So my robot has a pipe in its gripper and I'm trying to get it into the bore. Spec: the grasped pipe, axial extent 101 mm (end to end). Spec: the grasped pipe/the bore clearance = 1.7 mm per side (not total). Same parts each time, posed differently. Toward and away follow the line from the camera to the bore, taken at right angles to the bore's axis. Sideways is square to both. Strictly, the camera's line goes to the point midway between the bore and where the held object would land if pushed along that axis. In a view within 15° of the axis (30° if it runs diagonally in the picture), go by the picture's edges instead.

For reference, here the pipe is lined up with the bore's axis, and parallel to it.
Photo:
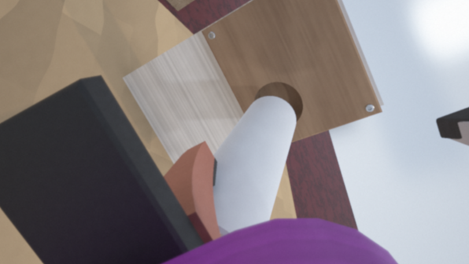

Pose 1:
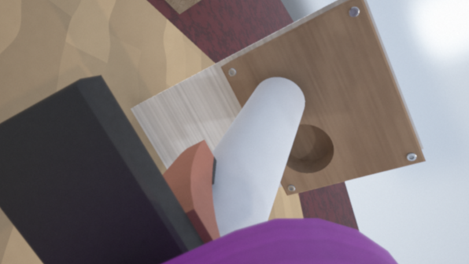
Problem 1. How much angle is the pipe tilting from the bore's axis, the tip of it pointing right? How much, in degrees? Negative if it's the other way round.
1
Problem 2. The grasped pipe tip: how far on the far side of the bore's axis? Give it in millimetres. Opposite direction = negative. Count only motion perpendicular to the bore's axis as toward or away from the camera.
-24.8
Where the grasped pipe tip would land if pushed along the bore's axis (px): (279, 99)

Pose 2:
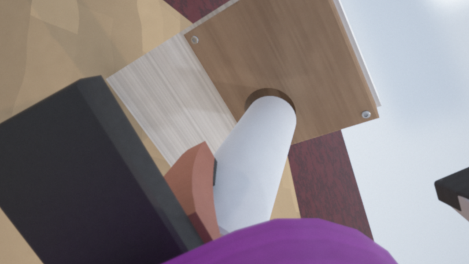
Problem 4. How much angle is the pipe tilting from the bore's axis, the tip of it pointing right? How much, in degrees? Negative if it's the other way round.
3
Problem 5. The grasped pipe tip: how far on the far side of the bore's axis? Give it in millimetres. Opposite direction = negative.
-2.3
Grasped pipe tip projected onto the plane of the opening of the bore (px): (274, 110)

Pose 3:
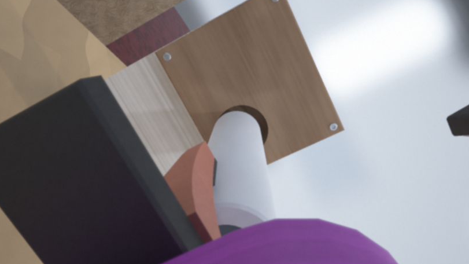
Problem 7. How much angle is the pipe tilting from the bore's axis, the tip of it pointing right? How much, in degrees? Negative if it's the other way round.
0
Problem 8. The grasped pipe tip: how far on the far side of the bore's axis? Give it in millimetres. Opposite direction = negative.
1.5
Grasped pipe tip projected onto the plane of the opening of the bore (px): (236, 133)
